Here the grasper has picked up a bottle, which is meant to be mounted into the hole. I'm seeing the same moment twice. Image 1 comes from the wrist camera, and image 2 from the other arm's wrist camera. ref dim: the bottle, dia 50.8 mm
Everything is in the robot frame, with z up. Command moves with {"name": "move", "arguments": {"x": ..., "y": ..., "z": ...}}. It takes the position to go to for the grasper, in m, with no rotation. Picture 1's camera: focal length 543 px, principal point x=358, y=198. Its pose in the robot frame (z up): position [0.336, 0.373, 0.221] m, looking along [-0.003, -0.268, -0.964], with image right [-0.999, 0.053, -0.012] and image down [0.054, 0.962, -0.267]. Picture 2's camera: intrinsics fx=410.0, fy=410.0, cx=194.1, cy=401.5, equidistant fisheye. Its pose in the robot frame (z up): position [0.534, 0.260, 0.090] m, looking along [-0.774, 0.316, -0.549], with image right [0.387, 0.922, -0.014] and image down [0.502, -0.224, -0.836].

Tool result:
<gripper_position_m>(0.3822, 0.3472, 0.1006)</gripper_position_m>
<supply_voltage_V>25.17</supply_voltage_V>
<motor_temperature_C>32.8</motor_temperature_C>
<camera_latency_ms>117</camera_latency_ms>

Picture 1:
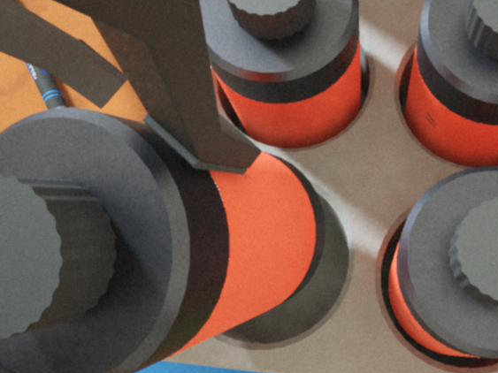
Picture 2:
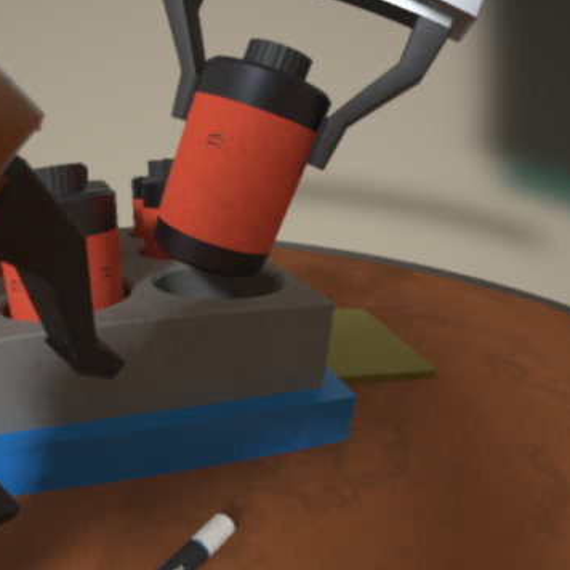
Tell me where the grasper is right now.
(0.3822, 0.3472, 0.1006)
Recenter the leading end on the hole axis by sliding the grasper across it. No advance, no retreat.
{"name": "move", "arguments": {"x": 0.3808, "y": 0.3535, "z": 0.1006}}
